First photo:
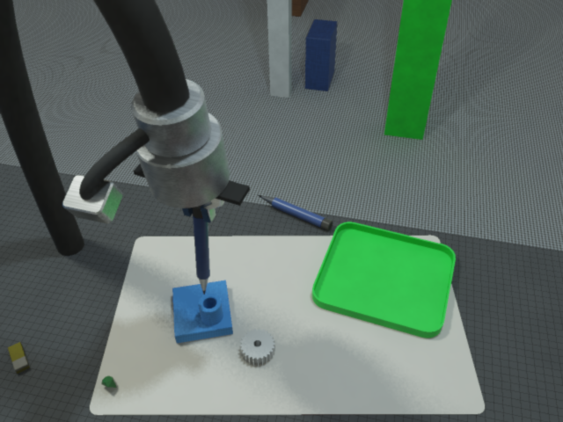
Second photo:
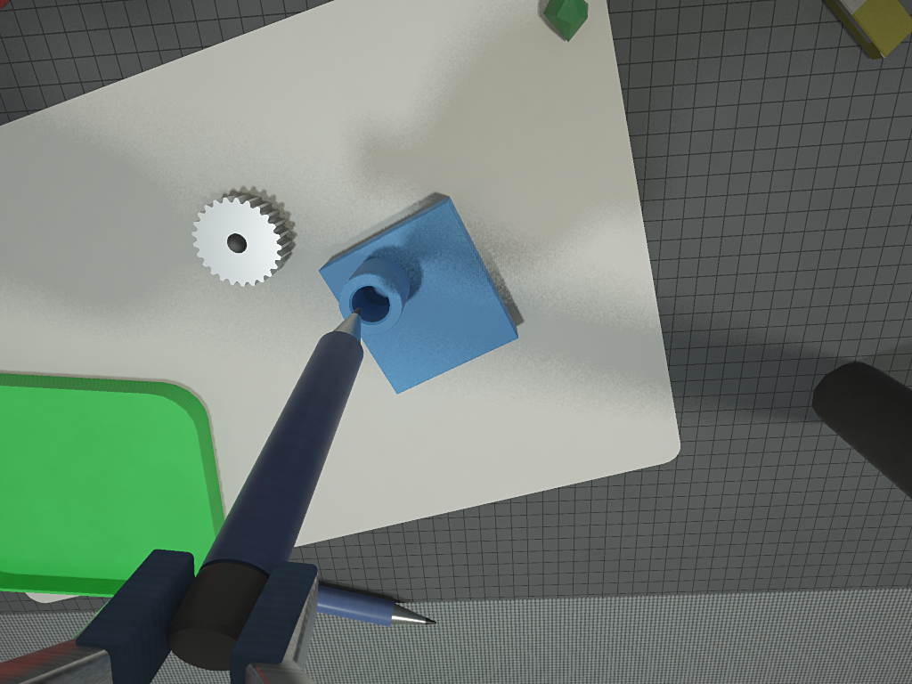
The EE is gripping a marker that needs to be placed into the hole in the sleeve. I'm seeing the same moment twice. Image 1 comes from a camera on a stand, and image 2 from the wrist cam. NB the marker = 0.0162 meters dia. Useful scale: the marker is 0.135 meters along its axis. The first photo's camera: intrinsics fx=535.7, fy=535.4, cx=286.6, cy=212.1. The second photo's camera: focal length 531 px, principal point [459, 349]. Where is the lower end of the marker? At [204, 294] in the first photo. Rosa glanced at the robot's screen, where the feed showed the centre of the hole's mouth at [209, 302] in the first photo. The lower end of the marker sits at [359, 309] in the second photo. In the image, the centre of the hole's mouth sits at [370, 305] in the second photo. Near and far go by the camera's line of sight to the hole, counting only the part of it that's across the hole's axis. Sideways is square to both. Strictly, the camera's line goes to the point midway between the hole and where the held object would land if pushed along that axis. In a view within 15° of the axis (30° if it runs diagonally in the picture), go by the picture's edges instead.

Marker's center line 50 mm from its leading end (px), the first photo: [202, 263]
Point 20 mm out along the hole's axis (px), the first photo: [207, 292]
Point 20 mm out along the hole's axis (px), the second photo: [361, 320]
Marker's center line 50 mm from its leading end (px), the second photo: [326, 382]
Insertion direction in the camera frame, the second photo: [0.02, -0.39, 0.92]
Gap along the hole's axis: 26.8 mm
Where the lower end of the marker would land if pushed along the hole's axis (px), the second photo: [371, 289]
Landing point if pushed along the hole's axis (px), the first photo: [206, 306]
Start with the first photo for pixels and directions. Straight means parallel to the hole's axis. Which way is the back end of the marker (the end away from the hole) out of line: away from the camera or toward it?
Away from the camera
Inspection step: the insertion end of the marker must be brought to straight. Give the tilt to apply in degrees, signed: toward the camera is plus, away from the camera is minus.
-7°
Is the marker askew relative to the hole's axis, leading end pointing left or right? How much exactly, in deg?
Left, 6°
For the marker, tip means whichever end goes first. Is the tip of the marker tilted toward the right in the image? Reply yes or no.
no
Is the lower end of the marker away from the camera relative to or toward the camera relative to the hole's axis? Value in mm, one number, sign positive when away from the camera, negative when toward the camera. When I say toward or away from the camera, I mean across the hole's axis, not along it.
-5.8
